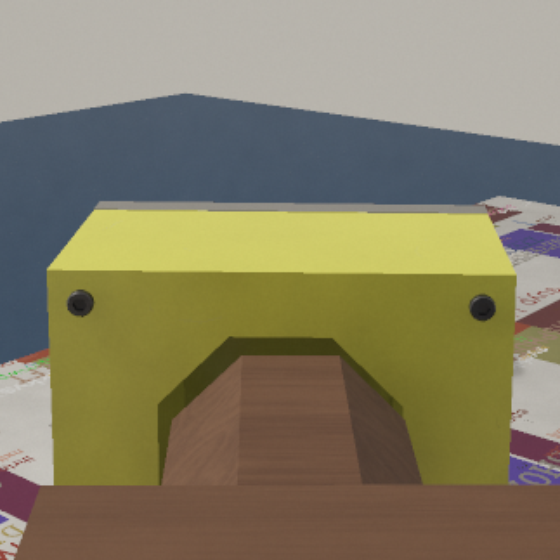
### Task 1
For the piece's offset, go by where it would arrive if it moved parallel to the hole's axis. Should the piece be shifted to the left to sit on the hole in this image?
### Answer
Yes
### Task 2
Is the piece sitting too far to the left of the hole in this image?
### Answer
No
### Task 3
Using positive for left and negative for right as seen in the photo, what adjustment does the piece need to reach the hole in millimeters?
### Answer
+1.5 mm
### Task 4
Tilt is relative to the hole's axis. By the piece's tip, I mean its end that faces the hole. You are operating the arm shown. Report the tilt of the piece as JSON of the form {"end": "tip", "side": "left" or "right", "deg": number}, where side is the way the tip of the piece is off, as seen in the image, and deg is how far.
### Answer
{"end": "tip", "side": "left", "deg": 4}
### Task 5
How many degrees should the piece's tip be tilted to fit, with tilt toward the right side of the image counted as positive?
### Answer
4°
